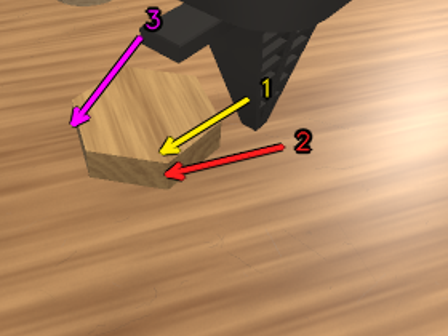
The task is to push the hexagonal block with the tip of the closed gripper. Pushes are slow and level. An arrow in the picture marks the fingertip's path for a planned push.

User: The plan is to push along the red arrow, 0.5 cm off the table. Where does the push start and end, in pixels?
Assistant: From (281, 147) to (168, 174)

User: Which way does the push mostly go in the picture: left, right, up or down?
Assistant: left

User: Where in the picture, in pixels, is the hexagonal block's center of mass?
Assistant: (145, 123)

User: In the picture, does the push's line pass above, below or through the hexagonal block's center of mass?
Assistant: Below it

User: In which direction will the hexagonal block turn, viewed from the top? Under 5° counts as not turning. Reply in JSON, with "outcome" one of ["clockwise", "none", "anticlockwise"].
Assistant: {"outcome": "clockwise"}
